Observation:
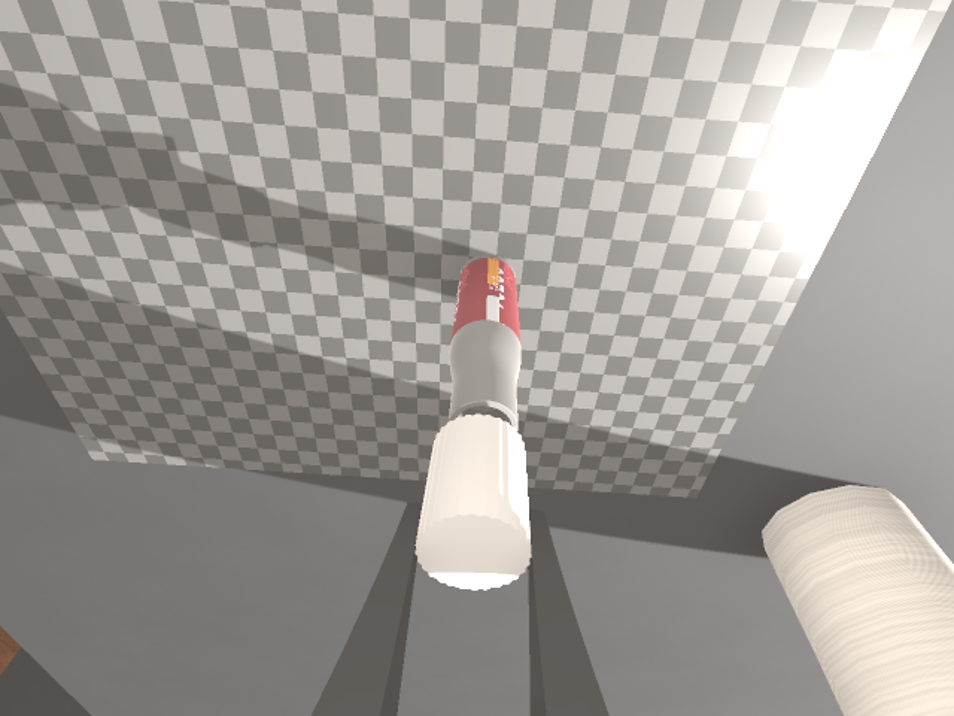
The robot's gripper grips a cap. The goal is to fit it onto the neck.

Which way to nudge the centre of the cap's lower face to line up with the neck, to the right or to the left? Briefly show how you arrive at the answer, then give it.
Leading end at (479, 450), neck at (483, 427)
Gap along the axis ≈ 8.1 mm
Pushed straight on, it lands at (479, 428)
Its miss has a component of 3.2 px to the left
Scale that way ≈ 3.7 px/mm
Offset = 3.2 / 3.7 = 0.9 mm
Answer: right
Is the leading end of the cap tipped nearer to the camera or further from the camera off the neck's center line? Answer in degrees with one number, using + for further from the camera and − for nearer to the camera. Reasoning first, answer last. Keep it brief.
If it were straight, the cap would be seen about 47° from end-on
It's seen about 42° from end-on
Its rear end leans 47 - 42 = 5° nearer to the camera, so its leading end points further from the camera
Answer: 5
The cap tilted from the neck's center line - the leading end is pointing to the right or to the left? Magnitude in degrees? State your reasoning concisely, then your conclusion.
Leading end at (479, 450)
30 mm back along its center line: (473, 550)
If it were straight, that would be at (474, 558)
The difference has a component of 1.8 px to the left
At about 4.86 px/mm, that's 1.8 / 4.86 = 0.4 mm
Its rear end leans asin(0.4 / 30) = 1° that way, so its leading end points to the right
Answer: right, 1°
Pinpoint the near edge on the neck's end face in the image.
(484, 401)
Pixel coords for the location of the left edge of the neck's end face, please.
(447, 426)
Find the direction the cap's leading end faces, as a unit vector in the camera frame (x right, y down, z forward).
[0.04, -0.51, 0.86]
